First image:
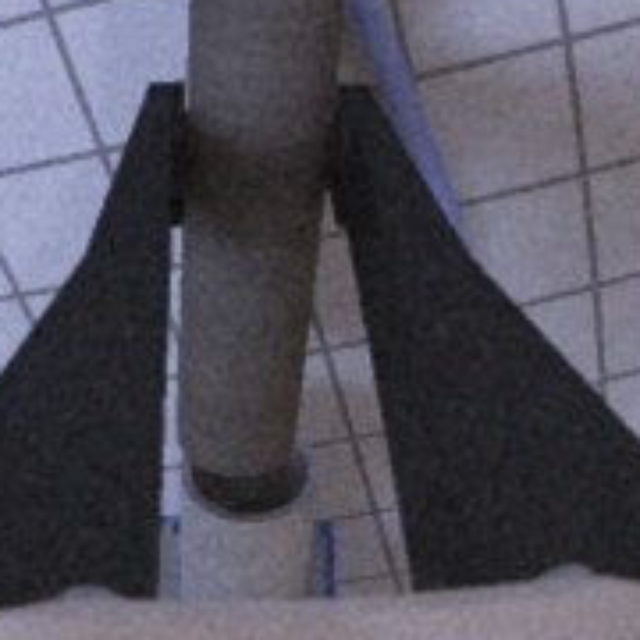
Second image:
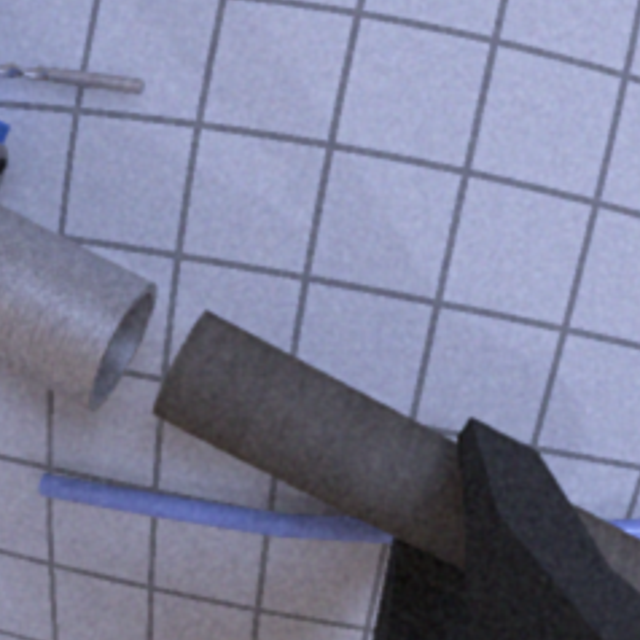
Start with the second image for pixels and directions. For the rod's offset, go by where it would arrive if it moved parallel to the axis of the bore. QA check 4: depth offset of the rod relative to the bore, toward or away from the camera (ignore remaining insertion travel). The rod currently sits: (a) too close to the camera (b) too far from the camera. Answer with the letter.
a

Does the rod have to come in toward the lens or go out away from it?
out

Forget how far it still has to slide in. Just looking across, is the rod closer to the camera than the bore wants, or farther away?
closer

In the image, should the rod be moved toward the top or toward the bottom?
Bottom

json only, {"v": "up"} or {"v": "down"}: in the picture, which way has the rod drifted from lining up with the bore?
{"v": "up"}

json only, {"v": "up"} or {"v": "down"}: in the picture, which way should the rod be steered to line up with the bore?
{"v": "down"}

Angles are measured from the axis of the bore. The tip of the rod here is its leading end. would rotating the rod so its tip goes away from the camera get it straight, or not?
yes

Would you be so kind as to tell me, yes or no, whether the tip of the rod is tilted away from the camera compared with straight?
No

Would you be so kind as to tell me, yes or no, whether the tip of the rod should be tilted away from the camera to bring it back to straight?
Yes
